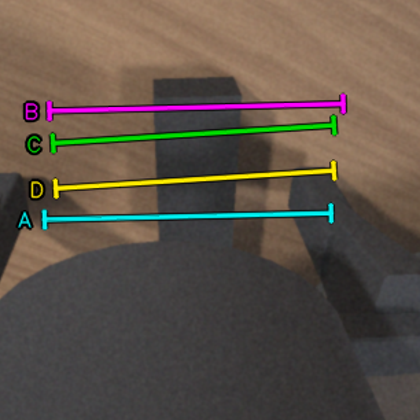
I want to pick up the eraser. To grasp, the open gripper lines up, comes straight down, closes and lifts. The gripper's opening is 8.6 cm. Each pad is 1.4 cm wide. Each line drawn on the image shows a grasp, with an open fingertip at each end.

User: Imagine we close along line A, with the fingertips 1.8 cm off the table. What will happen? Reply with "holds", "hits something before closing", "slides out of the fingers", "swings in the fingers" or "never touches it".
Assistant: never touches it
